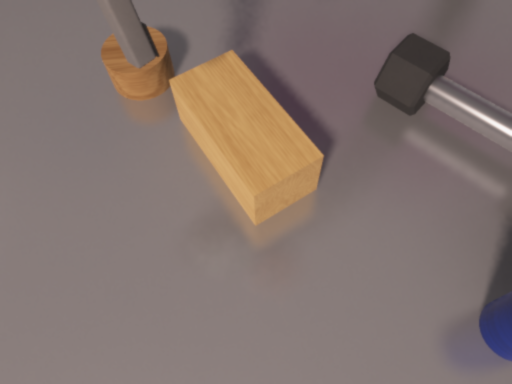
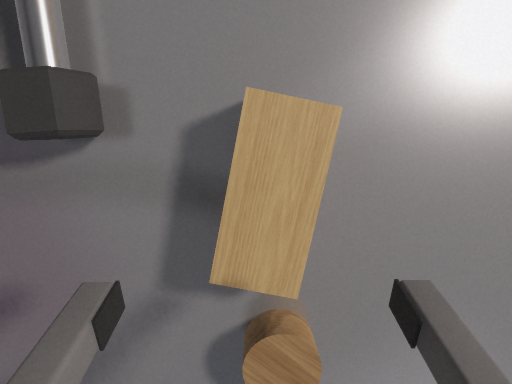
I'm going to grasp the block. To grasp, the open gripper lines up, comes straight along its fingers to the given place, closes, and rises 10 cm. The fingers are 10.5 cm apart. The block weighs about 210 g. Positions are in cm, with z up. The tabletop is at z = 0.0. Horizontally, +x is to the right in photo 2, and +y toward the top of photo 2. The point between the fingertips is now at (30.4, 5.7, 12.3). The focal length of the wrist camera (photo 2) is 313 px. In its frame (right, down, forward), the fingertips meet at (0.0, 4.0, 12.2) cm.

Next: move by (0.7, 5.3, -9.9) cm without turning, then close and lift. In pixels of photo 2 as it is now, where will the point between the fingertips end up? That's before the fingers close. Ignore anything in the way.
(266, 150)

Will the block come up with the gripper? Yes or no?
Yes

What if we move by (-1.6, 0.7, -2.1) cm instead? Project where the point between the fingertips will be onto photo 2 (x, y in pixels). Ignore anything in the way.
(221, 257)

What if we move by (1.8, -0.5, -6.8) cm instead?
(284, 247)

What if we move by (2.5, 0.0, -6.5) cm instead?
(297, 241)

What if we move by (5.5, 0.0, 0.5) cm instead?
(403, 299)

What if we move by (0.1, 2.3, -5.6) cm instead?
(258, 206)

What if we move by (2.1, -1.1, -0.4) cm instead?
(307, 312)

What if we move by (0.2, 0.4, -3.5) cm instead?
(260, 252)

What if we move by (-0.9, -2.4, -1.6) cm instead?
(237, 326)
